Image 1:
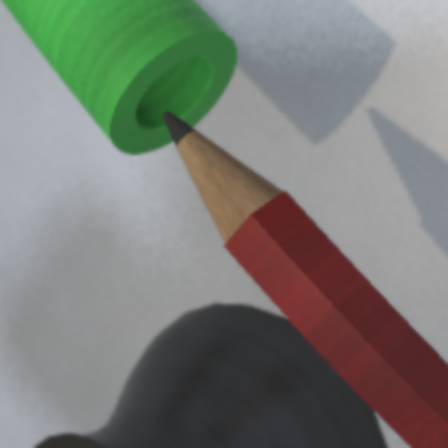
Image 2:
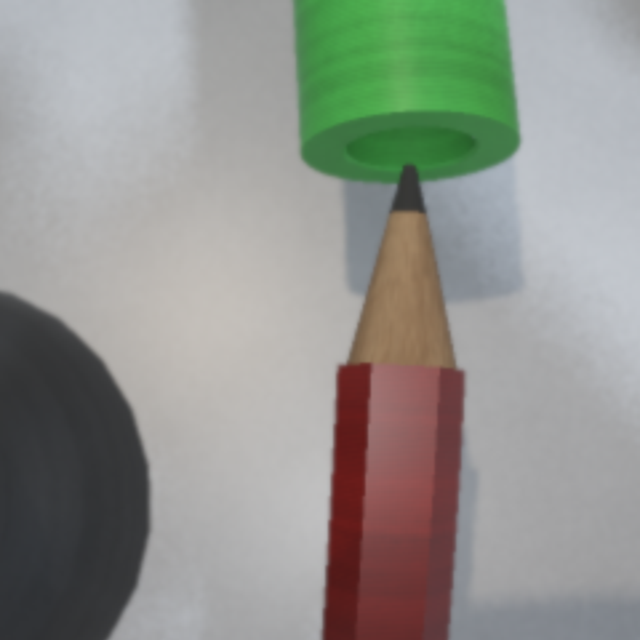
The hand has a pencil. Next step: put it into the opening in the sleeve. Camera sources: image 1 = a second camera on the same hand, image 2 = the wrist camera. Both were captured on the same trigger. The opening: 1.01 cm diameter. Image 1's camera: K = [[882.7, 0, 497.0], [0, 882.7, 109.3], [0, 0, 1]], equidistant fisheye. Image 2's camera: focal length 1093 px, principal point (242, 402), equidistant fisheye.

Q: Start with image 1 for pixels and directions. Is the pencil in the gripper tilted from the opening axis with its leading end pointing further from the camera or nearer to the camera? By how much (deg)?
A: 8° nearer
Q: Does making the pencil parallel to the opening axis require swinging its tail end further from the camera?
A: No
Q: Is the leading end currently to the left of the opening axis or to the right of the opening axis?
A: Left
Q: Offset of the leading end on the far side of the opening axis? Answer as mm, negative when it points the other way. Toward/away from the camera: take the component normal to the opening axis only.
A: -3
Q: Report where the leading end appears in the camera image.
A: (165, 113)
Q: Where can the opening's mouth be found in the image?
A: (175, 95)
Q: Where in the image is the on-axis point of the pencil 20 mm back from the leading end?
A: (291, 259)
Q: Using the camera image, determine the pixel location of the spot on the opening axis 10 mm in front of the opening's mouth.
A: (232, 158)
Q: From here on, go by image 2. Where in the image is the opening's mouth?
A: (410, 150)
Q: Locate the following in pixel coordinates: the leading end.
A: (409, 165)
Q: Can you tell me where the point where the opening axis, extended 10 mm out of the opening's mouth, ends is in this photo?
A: (419, 275)
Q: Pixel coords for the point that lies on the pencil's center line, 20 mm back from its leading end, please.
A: (398, 436)
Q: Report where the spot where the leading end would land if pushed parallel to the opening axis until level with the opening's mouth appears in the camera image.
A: (407, 135)
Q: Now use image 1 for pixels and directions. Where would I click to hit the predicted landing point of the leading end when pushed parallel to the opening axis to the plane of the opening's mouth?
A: (152, 98)
